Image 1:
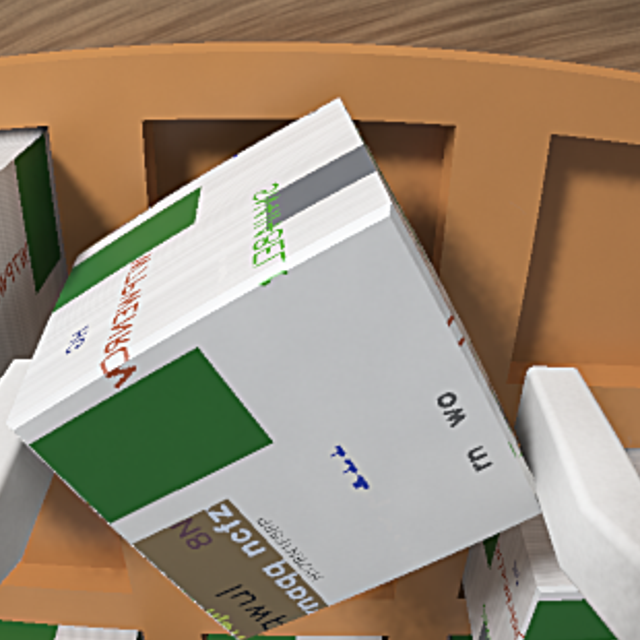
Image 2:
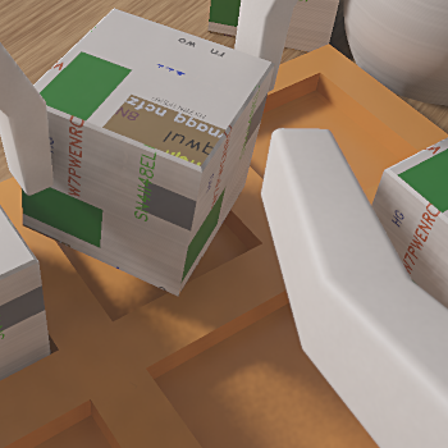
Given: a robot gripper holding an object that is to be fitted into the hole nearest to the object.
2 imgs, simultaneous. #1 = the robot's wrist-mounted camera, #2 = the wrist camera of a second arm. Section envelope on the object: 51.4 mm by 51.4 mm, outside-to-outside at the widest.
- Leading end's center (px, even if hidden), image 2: (137, 206)
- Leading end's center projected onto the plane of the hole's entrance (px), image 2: (137, 227)
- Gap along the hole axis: 10 mm
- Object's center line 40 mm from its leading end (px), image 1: (293, 429)
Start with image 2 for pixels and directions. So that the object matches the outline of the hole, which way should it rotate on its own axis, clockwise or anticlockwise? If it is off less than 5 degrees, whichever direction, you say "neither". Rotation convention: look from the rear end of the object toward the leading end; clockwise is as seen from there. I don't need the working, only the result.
Clockwise
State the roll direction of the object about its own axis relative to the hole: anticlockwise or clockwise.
Anticlockwise
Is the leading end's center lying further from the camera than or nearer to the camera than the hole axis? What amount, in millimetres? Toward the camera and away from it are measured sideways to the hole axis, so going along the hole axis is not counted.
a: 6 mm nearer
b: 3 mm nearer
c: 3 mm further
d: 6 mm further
b
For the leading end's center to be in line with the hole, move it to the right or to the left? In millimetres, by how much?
Right, 1 mm
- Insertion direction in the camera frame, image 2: [0.00, 0.69, 0.73]
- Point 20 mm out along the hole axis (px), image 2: (142, 178)
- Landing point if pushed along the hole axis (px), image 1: (283, 266)
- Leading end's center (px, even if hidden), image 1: (280, 290)
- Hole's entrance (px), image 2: (141, 221)
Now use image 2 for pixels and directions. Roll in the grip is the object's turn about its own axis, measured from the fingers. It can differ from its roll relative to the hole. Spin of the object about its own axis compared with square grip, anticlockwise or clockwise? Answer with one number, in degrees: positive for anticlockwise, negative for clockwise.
31
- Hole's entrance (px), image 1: (296, 259)
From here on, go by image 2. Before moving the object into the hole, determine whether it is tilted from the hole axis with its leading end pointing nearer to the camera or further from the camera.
Nearer
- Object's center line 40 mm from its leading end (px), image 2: (149, 106)
